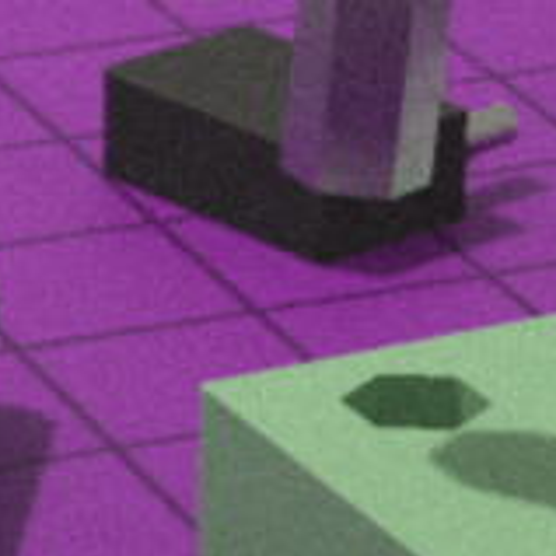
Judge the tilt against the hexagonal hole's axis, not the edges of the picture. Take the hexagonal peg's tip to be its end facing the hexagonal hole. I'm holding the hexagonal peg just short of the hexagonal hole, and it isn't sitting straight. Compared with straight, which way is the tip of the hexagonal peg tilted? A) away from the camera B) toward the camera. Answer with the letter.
B
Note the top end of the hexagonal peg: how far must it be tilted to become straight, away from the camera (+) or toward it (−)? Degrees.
-3°
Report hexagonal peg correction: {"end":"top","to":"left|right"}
{"end":"top","to":"left"}
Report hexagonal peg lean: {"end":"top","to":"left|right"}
{"end":"top","to":"right"}
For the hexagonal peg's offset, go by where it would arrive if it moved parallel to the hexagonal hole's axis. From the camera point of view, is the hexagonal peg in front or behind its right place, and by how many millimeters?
In front, 3.0 mm
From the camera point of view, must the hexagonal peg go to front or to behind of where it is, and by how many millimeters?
To behind, 3.0 mm
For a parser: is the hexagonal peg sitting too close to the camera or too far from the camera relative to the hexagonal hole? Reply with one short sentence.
It is too close to the camera.
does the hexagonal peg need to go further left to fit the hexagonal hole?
no
